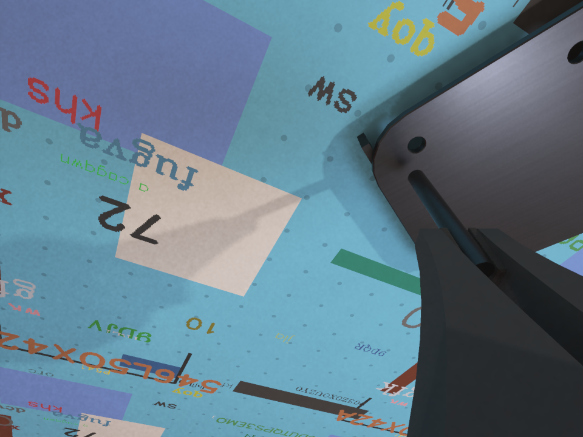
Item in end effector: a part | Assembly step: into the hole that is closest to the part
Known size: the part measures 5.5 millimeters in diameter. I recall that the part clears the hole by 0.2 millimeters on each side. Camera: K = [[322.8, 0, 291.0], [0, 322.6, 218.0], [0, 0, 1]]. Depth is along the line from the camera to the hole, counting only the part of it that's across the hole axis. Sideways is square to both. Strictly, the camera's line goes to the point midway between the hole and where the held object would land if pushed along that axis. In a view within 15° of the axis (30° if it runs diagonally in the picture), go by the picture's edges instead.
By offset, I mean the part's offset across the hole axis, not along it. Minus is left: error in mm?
-6.1 mm
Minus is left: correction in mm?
6.1 mm
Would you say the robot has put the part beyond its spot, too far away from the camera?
Yes
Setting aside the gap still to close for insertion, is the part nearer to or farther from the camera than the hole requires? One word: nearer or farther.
farther
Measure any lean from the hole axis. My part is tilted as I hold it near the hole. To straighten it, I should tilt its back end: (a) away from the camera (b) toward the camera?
a
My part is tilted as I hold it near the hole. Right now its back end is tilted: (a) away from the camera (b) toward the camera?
b
